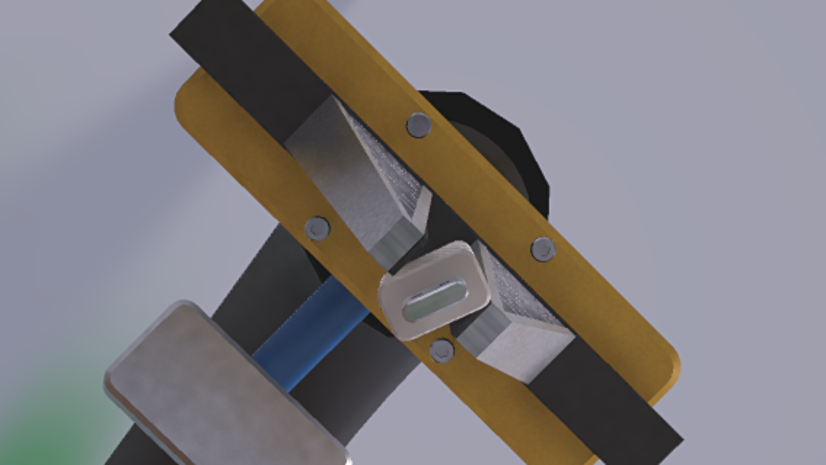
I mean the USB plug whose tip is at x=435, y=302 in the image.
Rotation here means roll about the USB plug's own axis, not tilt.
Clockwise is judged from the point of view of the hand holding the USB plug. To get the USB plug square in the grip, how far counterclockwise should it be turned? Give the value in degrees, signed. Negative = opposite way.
-21

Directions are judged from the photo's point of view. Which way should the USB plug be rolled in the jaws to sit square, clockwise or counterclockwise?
Counterclockwise

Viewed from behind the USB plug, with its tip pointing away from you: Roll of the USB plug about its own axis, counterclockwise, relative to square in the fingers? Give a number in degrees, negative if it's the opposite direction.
21

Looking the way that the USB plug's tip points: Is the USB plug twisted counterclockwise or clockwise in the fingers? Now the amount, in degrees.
21° counterclockwise
